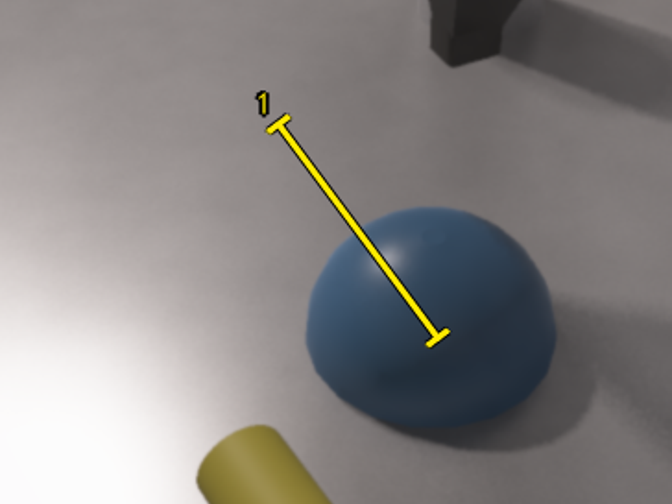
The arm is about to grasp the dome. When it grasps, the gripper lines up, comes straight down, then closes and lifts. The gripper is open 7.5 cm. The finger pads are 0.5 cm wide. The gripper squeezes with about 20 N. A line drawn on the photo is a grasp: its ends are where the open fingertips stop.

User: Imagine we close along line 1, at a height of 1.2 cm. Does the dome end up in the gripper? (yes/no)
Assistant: no
